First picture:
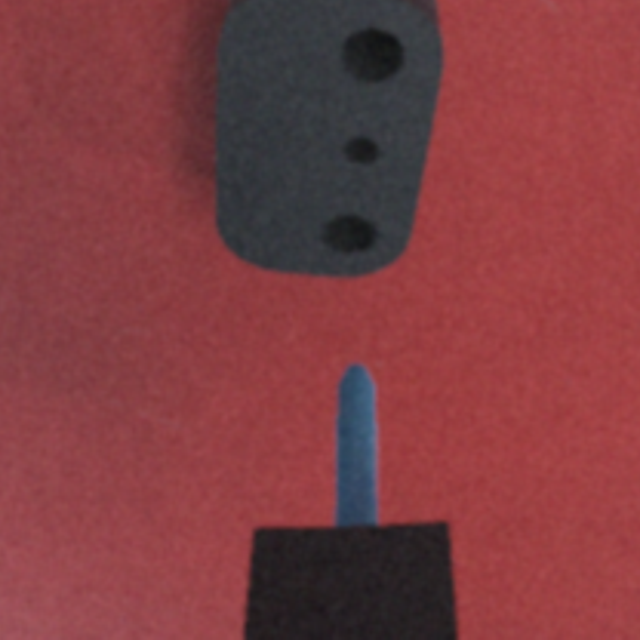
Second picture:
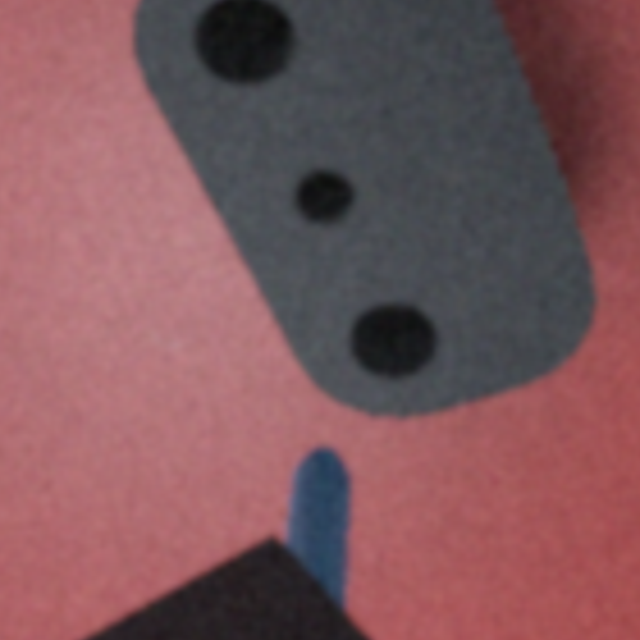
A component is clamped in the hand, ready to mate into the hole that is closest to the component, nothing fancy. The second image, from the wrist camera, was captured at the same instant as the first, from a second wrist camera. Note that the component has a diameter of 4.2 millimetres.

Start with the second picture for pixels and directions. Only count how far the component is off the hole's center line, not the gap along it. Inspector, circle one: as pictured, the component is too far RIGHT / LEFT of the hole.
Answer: Right
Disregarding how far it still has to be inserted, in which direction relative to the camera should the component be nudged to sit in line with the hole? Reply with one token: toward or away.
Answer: toward
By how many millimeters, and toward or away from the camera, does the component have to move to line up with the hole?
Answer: 1.4 mm toward the camera.
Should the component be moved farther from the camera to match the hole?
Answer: No
